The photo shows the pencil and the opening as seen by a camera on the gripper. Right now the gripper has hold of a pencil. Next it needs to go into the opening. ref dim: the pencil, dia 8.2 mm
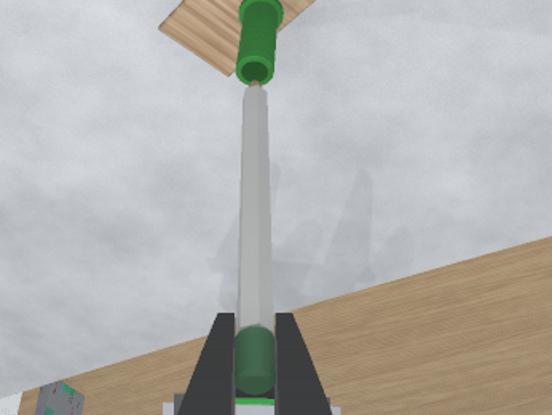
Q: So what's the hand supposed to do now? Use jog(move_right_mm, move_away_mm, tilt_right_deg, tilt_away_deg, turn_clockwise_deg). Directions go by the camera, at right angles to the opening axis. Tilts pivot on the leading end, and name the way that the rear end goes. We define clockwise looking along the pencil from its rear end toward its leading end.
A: jog(-0.4, -3.0, -3, 9, 0)
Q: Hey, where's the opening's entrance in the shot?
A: (254, 72)
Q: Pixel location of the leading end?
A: (254, 79)
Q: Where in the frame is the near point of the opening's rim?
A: (255, 61)
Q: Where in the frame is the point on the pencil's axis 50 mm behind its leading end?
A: (254, 160)
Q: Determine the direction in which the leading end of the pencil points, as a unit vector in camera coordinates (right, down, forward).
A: [0.00, -0.78, 0.63]
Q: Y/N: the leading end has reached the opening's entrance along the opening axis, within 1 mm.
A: yes
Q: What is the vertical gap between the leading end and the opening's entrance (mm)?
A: 0.2 mm
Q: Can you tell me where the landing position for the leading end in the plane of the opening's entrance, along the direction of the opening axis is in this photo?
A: (255, 79)
